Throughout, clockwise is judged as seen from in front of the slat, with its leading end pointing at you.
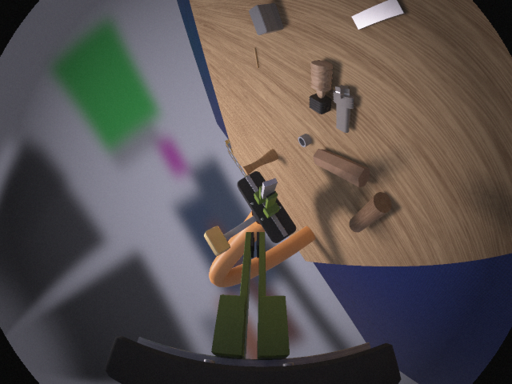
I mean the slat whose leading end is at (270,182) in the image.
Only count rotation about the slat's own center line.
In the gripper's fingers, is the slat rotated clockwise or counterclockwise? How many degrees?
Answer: clockwise, 12 deg
